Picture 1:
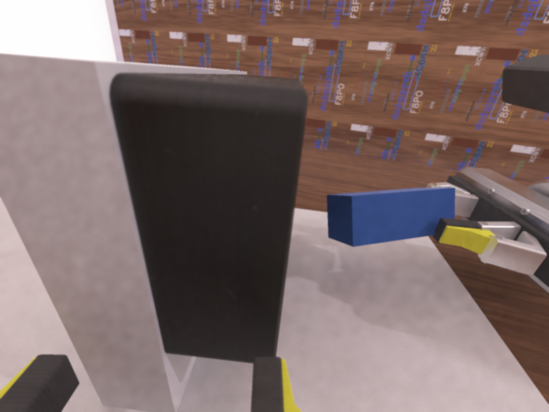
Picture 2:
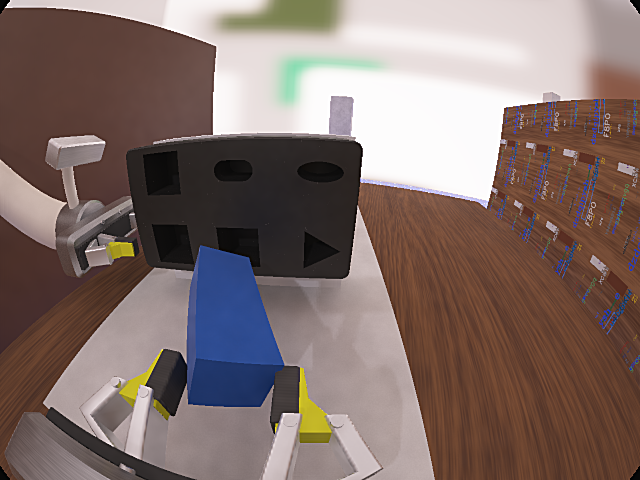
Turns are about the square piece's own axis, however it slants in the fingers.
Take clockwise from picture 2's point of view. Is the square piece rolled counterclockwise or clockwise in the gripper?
clockwise
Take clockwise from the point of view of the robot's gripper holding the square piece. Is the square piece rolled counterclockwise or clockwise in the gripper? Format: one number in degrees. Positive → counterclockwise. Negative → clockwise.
-23.5
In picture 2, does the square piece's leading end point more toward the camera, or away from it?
away
